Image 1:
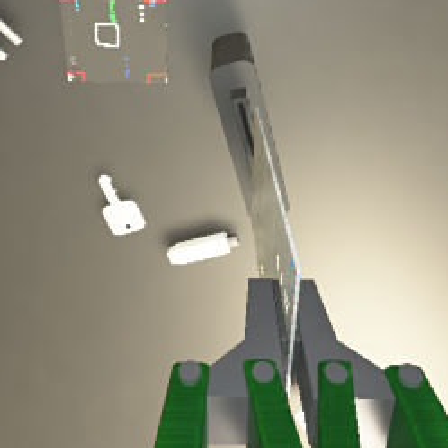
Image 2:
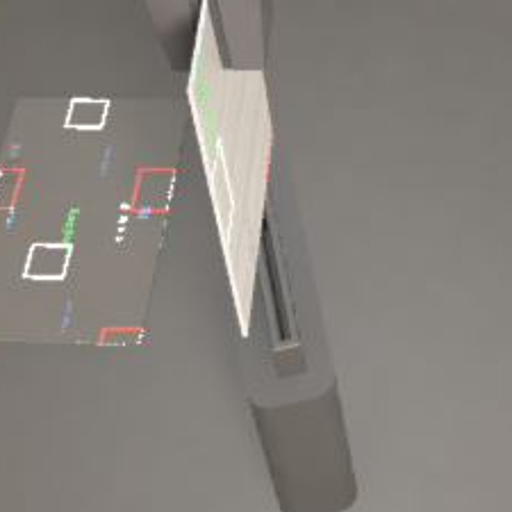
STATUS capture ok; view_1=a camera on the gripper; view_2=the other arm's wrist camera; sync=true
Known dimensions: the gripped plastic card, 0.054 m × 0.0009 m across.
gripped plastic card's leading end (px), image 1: (253, 166)
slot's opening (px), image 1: (256, 163)
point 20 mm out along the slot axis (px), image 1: (260, 189)
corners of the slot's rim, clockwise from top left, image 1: (238, 106), (242, 105), (272, 215), (268, 216)
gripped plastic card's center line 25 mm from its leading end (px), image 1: (260, 203)
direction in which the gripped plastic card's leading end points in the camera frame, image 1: [-0.02, -0.41, 0.91]
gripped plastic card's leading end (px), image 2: (258, 231)
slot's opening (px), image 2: (265, 237)
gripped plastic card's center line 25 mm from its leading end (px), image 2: (246, 167)
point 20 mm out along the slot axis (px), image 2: (252, 183)
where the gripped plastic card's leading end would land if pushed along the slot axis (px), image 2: (260, 237)
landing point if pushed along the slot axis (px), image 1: (253, 163)
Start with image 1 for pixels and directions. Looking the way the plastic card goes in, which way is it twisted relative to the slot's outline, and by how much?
Clockwise, 15°
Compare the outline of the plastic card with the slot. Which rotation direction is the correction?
Counterclockwise
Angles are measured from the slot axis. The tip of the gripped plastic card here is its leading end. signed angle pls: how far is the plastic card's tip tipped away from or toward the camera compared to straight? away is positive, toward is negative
-3°
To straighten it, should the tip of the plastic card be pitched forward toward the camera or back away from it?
The tip should be pitched back away from the camera.
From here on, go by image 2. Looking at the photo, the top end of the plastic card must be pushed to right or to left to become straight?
left
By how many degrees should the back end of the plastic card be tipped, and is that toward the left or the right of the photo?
2°, toward the left.
